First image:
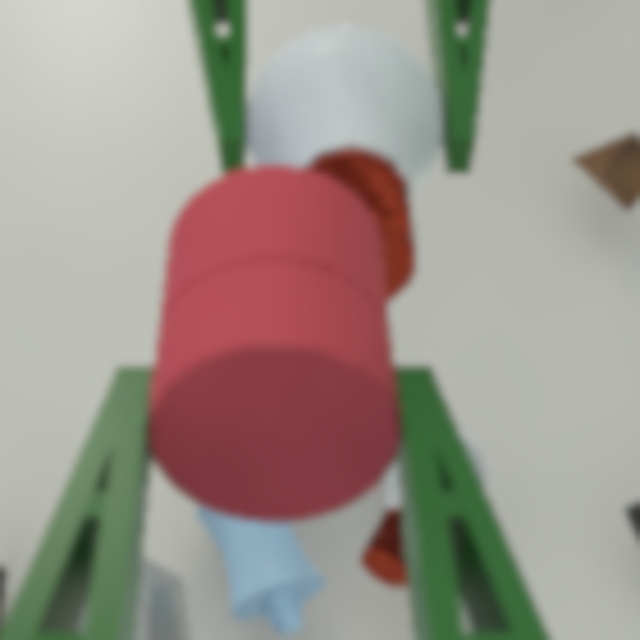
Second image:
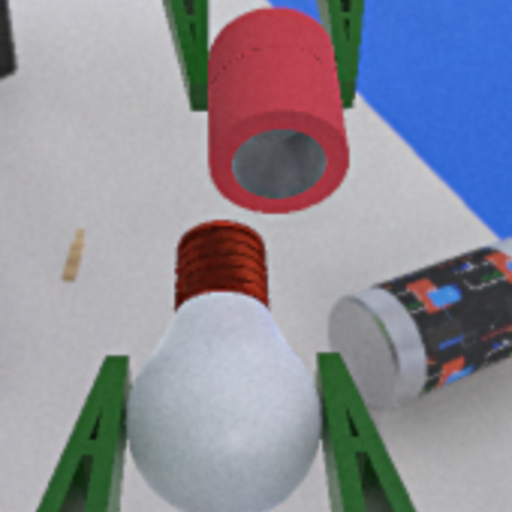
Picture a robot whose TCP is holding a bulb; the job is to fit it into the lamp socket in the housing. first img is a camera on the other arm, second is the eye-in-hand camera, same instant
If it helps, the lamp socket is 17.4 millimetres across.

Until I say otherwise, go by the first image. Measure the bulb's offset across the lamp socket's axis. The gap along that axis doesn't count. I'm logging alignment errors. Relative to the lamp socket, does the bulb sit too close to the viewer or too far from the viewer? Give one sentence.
It sits too far from the viewer.

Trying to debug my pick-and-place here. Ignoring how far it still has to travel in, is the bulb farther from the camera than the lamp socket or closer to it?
Farther
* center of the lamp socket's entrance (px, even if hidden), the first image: (274, 254)
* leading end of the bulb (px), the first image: (355, 265)
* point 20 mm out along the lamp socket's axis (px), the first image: (274, 166)
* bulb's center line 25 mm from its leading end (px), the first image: (347, 165)
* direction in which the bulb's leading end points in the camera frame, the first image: [0.00, 0.61, -0.79]
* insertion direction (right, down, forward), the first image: [0.00, 0.61, -0.79]
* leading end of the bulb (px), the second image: (221, 248)
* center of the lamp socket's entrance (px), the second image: (279, 165)
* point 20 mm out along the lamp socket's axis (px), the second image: (285, 246)
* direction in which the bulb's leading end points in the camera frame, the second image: [0.00, -0.77, 0.64]
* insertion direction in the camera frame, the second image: [0.00, -0.77, 0.64]
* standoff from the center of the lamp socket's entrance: 11.2 mm
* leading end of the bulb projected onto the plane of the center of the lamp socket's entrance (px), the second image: (220, 204)
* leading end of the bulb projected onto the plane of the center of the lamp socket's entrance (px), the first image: (360, 319)

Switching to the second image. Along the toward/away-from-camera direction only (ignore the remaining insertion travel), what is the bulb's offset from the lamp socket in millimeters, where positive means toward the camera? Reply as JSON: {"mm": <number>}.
{"mm": -9.6}

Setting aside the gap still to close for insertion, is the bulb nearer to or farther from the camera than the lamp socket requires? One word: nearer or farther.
farther
